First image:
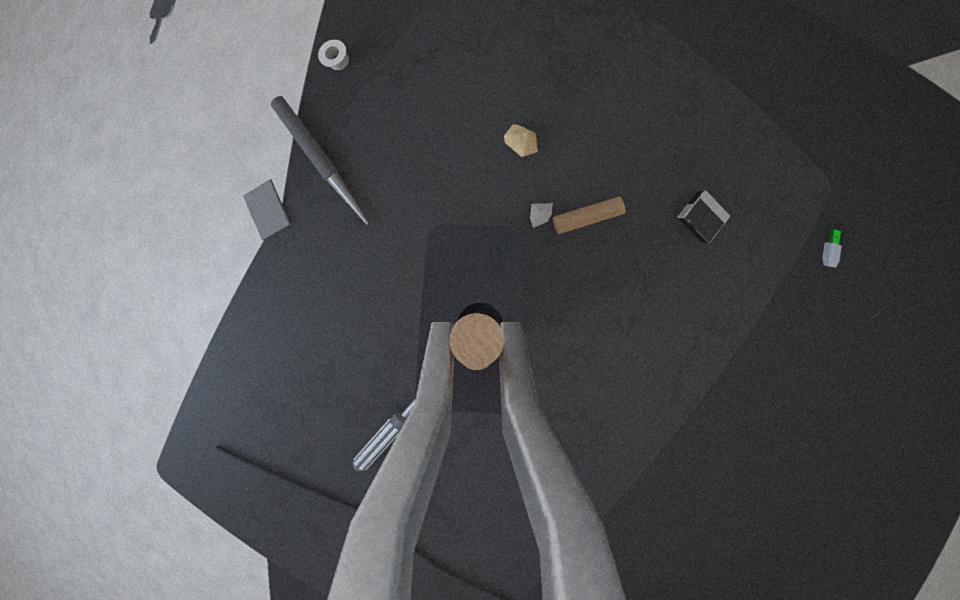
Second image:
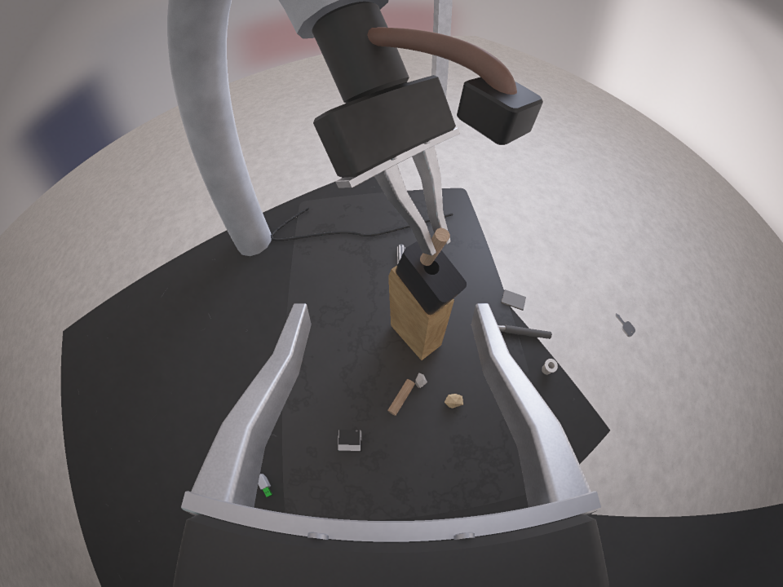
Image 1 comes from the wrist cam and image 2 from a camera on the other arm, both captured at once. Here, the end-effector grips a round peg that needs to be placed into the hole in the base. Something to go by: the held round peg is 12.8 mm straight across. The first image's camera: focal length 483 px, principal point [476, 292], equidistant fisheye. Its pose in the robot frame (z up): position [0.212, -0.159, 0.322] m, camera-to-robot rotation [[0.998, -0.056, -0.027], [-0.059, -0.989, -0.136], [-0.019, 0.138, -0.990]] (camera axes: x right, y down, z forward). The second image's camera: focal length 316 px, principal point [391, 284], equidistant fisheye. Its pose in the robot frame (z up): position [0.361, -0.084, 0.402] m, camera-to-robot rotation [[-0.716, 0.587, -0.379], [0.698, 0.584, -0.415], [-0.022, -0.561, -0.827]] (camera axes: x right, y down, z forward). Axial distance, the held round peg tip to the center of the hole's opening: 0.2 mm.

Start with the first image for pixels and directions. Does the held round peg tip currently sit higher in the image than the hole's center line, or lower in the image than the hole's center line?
lower
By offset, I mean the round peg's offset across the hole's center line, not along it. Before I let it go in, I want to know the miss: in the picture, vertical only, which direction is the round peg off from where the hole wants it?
Down
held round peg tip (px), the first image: [476, 351]
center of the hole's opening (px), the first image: [479, 325]
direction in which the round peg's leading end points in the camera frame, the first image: [0.00, 0.17, 0.99]
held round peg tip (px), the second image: [426, 259]
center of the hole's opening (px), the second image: [431, 267]
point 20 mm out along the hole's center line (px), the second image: [437, 258]
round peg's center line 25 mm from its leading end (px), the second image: [433, 248]
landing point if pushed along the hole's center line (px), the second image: [426, 259]
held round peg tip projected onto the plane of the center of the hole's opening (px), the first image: [476, 351]
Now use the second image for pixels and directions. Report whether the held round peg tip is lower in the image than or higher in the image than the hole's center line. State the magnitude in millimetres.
7 mm higher
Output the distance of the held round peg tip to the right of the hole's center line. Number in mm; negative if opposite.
-5
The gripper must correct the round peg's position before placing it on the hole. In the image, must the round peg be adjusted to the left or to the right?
To the right
